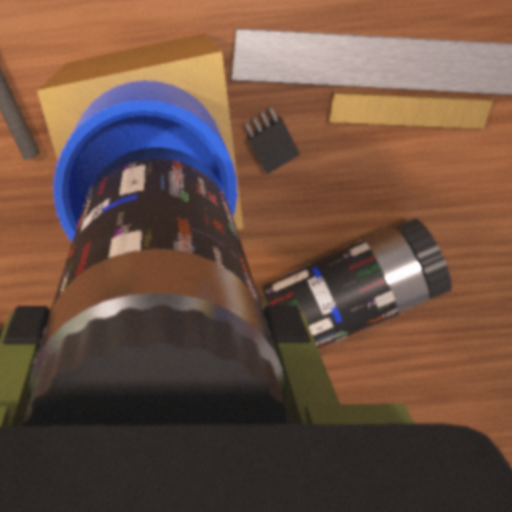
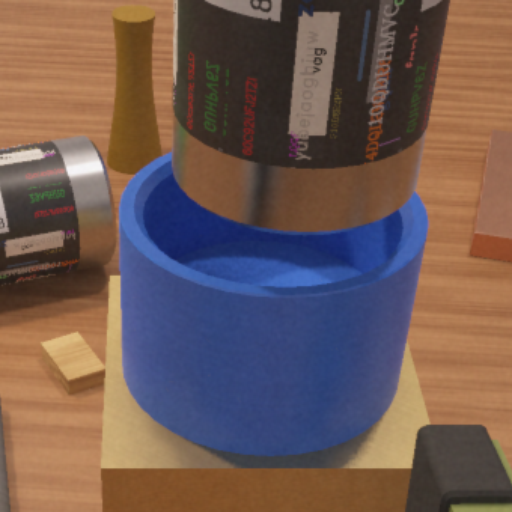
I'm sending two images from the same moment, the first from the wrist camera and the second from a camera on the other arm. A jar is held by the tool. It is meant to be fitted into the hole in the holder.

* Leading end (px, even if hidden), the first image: (156, 218)
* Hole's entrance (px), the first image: (145, 197)
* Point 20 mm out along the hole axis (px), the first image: (144, 217)
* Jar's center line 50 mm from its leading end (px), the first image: (156, 284)
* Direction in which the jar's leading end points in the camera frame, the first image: [-0.01, -0.52, 0.85]
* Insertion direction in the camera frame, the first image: [-0.01, -0.52, 0.85]
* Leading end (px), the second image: (293, 175)
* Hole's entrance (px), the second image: (273, 207)
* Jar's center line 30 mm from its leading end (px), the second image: (306, 36)
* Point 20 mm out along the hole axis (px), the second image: (280, 123)
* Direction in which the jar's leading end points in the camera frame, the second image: [-0.01, 0.74, 0.68]
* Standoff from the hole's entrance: 10.6 mm
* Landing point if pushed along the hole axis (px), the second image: (289, 218)
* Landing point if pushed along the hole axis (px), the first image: (156, 208)

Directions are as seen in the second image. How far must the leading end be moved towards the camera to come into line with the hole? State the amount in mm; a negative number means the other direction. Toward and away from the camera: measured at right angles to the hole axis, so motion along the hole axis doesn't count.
-4.3

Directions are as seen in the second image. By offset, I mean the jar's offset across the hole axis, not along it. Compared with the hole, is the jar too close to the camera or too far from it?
Too close
